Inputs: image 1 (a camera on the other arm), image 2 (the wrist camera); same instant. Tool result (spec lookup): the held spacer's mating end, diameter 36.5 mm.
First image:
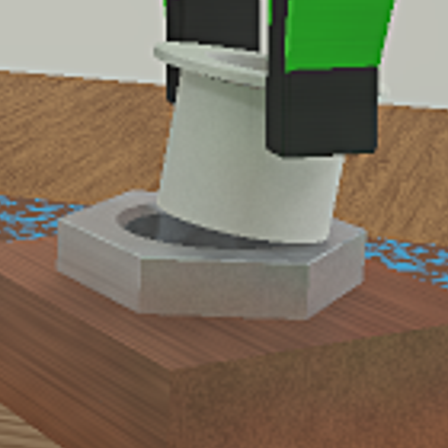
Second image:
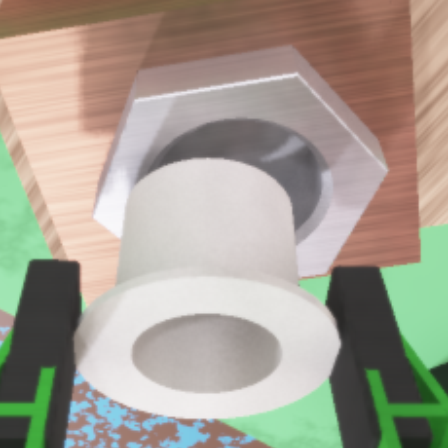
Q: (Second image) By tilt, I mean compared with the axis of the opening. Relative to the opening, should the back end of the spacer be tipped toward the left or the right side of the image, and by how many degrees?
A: Toward the right side, 2 degrees

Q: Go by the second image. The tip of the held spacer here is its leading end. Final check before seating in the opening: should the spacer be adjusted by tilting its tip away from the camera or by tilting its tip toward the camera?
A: It should be adjusted by tilting its tip 8° away from the camera.

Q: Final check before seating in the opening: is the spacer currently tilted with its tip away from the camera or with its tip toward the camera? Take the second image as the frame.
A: It is tilted with its tip 8° toward the camera.

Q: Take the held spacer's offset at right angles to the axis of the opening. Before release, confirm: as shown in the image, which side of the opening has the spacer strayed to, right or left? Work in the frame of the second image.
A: Left

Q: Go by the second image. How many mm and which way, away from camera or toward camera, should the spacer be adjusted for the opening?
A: 3.3 mm toward the camera.

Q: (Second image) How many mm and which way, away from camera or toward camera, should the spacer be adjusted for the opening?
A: 3.3 mm toward the camera.

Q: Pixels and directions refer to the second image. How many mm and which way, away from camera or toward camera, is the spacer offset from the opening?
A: 3.3 mm away from the camera.
